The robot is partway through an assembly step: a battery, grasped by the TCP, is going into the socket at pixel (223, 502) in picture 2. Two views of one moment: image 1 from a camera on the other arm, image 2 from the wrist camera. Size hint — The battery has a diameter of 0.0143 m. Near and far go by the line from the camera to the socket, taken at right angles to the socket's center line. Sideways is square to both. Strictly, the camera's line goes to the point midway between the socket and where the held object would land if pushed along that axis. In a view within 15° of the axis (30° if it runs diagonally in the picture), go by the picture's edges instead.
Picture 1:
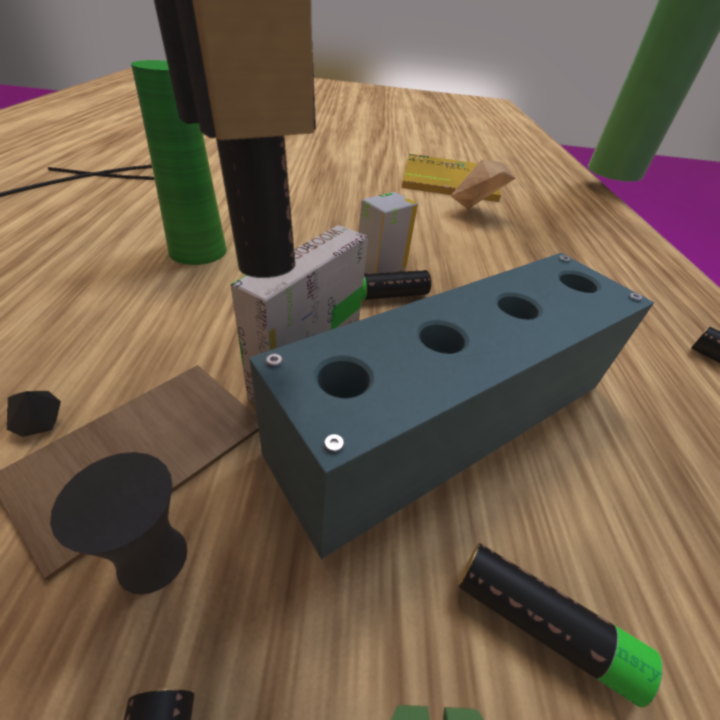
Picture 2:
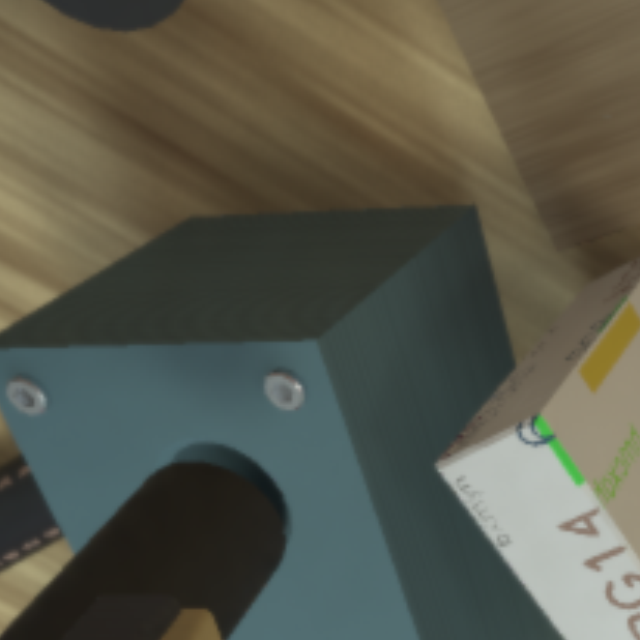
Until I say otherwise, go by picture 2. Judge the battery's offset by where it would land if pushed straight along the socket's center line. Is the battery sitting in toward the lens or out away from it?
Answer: in

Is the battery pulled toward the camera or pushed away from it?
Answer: pulled

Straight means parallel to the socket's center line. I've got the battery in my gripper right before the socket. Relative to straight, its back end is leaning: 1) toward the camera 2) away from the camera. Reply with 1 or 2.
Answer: 1

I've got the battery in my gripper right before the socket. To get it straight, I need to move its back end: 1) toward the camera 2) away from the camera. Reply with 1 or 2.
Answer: 2
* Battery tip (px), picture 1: (267, 267)
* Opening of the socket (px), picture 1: (344, 376)
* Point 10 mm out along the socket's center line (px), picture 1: (346, 350)
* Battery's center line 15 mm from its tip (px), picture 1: (259, 206)
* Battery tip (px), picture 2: (214, 524)
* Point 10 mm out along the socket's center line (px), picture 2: (180, 543)
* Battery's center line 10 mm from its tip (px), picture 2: (172, 575)
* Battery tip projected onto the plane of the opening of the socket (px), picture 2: (338, 405)
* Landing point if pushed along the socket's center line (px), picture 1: (273, 349)

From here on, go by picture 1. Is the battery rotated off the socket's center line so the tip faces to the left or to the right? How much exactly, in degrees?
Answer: 4 degrees right

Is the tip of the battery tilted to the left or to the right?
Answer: The tip is tilted to the right.
